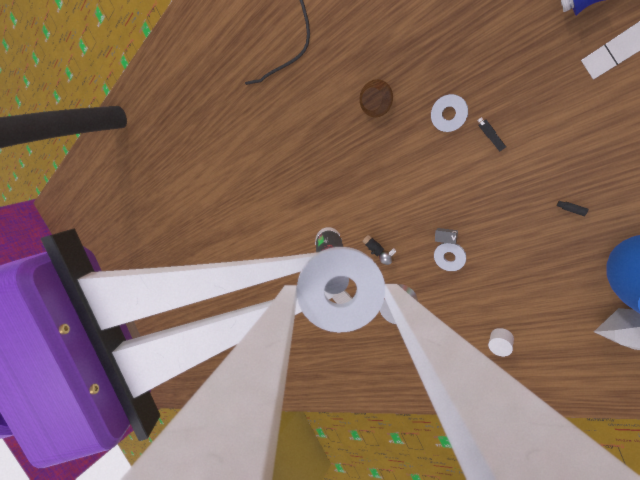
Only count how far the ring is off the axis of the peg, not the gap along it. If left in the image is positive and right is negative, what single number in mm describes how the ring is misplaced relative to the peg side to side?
-2 mm
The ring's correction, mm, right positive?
-2 mm
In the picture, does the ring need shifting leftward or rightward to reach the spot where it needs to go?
It needs shifting leftward.
